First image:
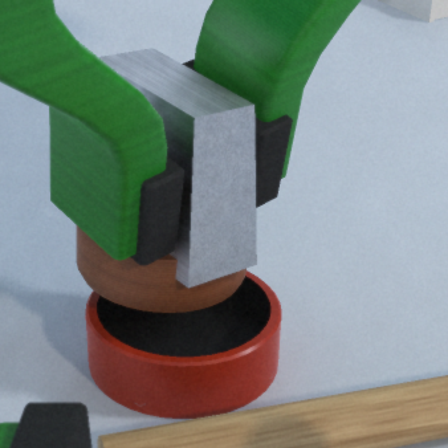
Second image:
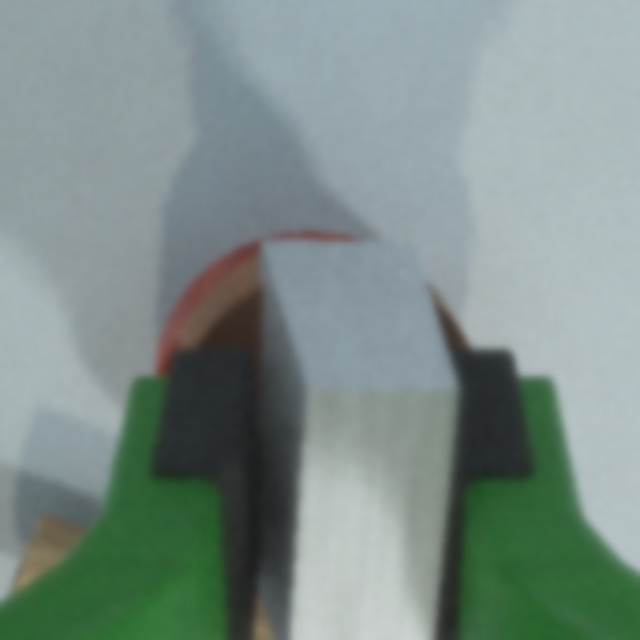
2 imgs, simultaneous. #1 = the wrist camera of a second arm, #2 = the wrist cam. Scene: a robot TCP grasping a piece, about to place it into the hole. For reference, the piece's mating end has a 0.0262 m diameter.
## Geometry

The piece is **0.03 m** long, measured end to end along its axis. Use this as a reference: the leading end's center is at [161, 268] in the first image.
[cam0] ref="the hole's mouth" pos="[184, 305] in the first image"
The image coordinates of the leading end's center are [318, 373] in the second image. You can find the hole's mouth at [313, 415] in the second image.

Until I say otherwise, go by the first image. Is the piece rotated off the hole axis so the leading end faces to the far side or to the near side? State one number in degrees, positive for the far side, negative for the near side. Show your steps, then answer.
Leading end at [161, 268]
30 mm back along its center line: [172, 83]
If it were straight, that would be at [159, 84]
The difference has a component of 1.1 px to the far side
At about 2.76 px/mm, that's 1.1 / 2.76 = 0.4 mm
Its tail end leans asin(0.4 / 30) = 1° that way, so its leading end points to the near side
Answer: -1
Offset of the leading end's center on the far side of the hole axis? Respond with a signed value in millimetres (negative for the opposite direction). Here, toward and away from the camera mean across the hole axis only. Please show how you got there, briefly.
The first image: leading end at [161, 268], hole at [184, 305]
The second image: leading end at [318, 373], hole at [313, 415]
Let g be the gap along the axis, d the offset away from the first image's camera, and s the offset to the right in the first image
s ≈ -3.5 mm
In the first image it looks 5.7 mm out along the axis: 0.83 g + 0.55 d + 0.01 s = 5.7
In the second image it looks -3.6 mm out along the axis: 0.4 g - 0.61 d + 0.69 s = -3.6
Solving: g = 3.9 mm, d = 4.5 mm
Answer: +4.5
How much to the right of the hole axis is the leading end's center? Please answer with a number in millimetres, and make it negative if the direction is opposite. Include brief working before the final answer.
Leading end at [161, 268], hole at [184, 305]
Gap along the axis ≈ 3.9 mm
Pushed straight in, it lands at [162, 290]
Its miss has a component of 22.3 px left
Scale that way ≈ 6.44 px/mm
Offset = 22.3 / 6.44 = 3.5 mm
Answer: -3.5
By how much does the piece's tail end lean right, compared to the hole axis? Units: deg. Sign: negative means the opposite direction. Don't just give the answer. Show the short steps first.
Leading end at [161, 268]
30 mm back along its center line: [172, 83]
If it were straight, that would be at [159, 84]
The difference has a component of 12.5 px right
At about 7.24 px/mm, that's 12.5 / 7.24 = 1.7 mm
Its tail end leans asin(1.7 / 30) = 3° that way, so its leading end points left
Answer: +3
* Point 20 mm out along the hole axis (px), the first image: [184, 189]
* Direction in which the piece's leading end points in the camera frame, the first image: [-0.12, 0.81, 0.57]
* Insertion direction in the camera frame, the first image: [-0.07, 0.81, 0.59]
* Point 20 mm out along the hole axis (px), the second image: [329, 512]
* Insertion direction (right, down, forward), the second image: [-0.10, -0.31, 0.95]
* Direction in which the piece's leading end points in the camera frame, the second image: [-0.15, -0.33, 0.93]
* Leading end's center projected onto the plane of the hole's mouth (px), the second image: [315, 358]
